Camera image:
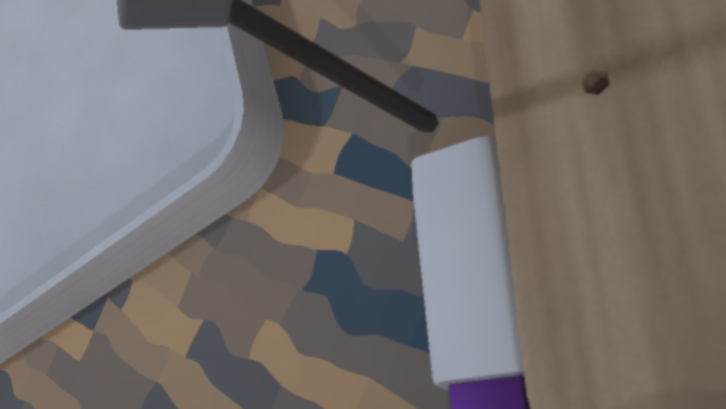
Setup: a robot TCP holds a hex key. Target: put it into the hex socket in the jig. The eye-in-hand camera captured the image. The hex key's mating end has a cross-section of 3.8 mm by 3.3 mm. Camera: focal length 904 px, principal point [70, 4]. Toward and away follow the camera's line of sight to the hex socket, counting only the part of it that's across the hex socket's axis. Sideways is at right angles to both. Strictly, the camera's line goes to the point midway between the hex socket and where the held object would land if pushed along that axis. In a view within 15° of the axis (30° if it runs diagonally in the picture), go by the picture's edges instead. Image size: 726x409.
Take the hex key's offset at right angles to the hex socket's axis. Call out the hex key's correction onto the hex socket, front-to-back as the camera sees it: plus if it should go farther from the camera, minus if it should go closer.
-17.8 mm

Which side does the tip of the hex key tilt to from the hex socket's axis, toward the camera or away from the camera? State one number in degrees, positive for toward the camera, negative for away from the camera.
-2.5

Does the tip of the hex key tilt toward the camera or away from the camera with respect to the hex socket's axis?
Away

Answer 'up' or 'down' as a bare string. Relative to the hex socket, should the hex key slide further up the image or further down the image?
up

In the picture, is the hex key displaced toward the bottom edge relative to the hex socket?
Yes

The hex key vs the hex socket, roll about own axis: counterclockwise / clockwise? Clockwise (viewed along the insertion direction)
Counterclockwise

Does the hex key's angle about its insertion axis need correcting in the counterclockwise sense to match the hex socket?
No.

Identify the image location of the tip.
[430, 124]

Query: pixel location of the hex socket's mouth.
[595, 82]

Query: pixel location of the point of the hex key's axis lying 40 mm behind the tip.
[271, 31]

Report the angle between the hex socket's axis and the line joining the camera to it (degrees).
36.4°

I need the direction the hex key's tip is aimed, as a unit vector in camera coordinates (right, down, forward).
[0.78, 0.41, 0.48]

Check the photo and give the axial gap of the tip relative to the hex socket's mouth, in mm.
1.9 mm

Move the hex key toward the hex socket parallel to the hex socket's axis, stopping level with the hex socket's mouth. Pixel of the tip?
[436, 128]

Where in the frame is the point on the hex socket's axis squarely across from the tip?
[588, 77]
